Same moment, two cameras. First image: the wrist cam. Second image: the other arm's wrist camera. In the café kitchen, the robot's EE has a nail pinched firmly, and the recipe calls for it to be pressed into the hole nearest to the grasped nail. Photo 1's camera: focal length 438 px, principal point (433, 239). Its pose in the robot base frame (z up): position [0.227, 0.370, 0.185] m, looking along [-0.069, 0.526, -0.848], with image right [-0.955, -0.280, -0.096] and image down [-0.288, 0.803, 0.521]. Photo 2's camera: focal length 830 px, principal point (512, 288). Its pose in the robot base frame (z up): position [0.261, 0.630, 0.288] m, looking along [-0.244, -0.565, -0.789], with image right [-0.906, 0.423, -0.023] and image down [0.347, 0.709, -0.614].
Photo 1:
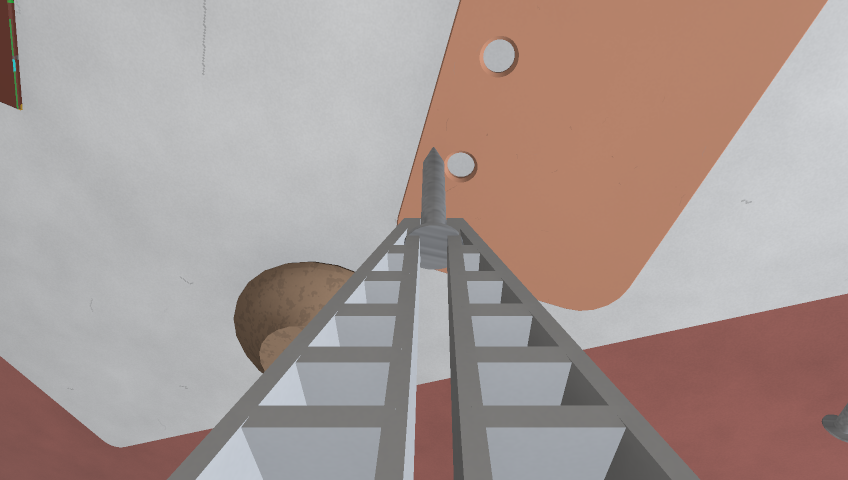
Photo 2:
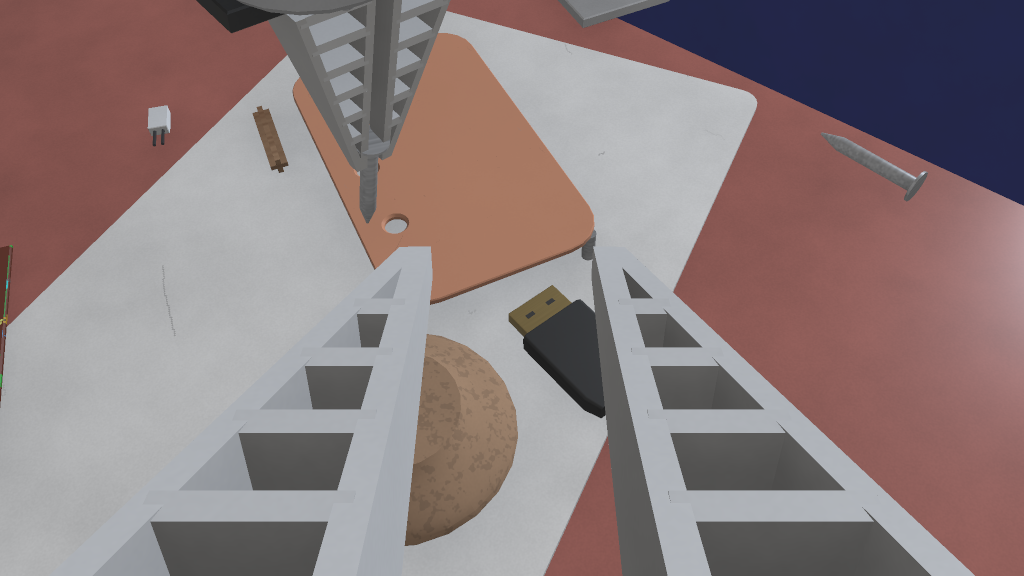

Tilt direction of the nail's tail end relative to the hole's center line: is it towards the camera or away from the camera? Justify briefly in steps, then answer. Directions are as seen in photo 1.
If it were straight, the nail would be seen about 21° from end-on
It's seen about 29° from end-on
Its tail end leans 29 - 21 = 8° away from the camera, so its tip points towards the camera
Answer: away
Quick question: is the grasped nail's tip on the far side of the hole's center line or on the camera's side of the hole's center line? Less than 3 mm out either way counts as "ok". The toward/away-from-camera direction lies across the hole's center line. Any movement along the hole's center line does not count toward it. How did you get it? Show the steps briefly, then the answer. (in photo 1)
Photo 1: tip at (433, 148), hole at (460, 166)
Photo 2: tip at (367, 222), hole at (395, 223)
Let g be the gap along the axis, d the offset away from photo 1's camera, and s the offset to the right in photo 1
s ≈ -9.0 mm
In photo 1 it looks -4.5 mm out along the axis: 0.38 g + 0.92 d + 0.08 s = -4.5
In photo 2 it looks 2.1 mm out along the axis: 0.69 g - 0.69 d + 0.24 s = 2.1
Solving: g = 1.5 mm, d = -4.7 mm
Answer: camera's side
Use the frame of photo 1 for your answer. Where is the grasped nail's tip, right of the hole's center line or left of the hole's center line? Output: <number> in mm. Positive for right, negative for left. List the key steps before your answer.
Tip at (433, 148), hole at (460, 166)
Gap along the axis ≈ 1.5 mm
Pushed straight in, it lands at (434, 146)
Its miss has a component of 29.8 px left
Scale that way ≈ 3.32 px/mm
Offset = 29.8 / 3.32 = 9.0 mm
Answer: -9.0
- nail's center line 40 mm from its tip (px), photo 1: (433, 237)
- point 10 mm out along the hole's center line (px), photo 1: (459, 180)
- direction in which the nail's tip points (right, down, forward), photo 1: [0.00, -0.66, 0.75]
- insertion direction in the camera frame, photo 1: [0.10, -0.52, 0.85]
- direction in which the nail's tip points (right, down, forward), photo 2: [-0.16, 0.56, 0.82]
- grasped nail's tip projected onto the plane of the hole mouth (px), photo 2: (368, 225)
